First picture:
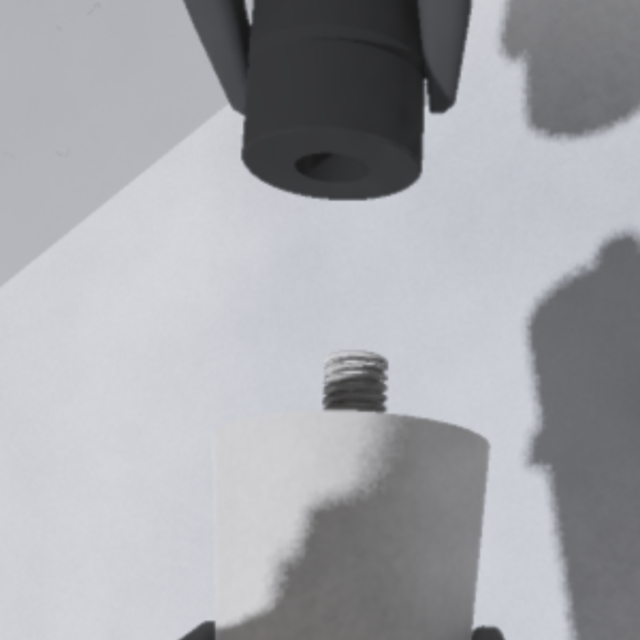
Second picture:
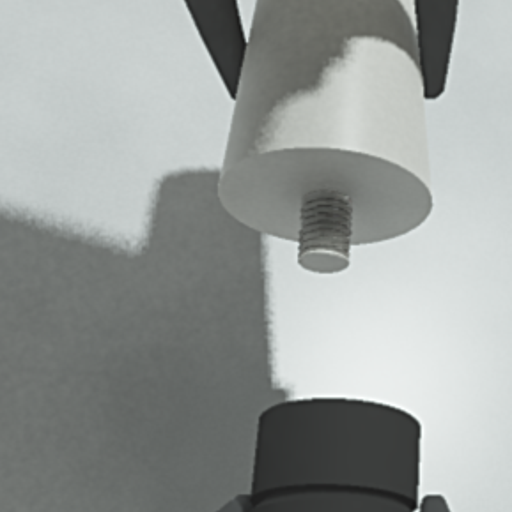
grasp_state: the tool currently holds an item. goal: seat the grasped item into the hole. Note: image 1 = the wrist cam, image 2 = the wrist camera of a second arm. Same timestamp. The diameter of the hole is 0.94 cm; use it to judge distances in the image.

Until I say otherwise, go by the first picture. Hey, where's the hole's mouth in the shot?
(332, 168)
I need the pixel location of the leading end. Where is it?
(356, 359)
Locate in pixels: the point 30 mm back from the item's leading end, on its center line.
(346, 609)
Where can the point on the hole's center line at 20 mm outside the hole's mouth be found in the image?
(323, 320)
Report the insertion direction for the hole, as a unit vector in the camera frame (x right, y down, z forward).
[0.02, -0.97, 0.24]
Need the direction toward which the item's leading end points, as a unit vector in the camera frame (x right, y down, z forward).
[0.00, -0.96, 0.28]
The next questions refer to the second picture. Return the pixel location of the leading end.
(323, 264)
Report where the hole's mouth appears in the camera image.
(341, 422)
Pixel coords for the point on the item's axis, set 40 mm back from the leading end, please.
(335, 44)
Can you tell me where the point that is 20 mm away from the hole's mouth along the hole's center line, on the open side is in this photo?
(350, 293)
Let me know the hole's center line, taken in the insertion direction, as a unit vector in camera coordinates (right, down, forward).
[0.00, 0.91, -0.42]
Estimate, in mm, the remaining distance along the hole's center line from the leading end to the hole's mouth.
24.9 mm
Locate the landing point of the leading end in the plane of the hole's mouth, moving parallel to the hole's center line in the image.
(310, 422)
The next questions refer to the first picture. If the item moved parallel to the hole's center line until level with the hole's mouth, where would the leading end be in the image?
(366, 167)
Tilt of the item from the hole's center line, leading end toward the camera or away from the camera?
Away
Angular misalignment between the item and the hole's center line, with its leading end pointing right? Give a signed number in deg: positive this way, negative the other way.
-1
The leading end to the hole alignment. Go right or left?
Left
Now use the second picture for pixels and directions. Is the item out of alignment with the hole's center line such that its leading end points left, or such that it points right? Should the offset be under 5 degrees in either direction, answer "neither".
neither
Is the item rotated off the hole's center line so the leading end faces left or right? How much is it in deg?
Right, 1 degree
